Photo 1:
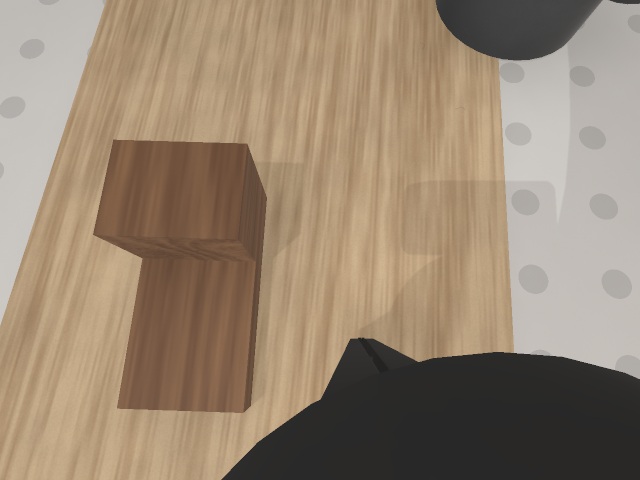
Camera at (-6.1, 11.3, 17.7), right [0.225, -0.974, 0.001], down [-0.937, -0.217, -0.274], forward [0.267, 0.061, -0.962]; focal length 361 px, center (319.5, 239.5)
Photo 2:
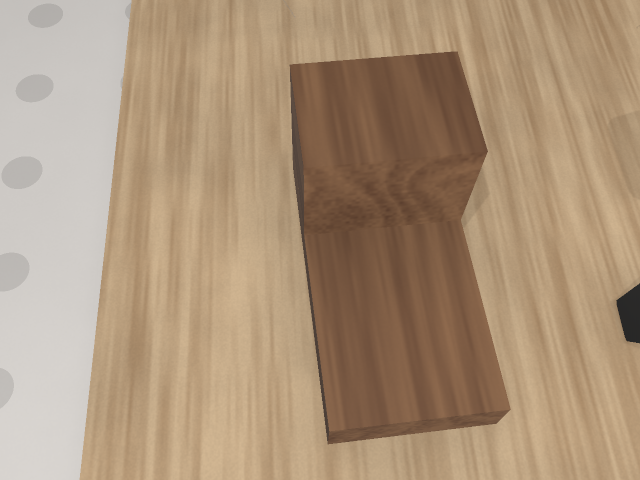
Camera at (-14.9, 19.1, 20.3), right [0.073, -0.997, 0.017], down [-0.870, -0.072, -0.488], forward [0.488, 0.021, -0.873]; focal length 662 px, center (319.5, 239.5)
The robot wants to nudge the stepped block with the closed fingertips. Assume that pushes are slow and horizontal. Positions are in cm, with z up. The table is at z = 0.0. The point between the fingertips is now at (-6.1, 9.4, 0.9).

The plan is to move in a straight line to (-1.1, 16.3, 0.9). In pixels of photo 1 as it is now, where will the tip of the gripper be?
(243, 215)

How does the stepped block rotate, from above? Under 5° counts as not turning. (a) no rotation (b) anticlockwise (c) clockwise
b
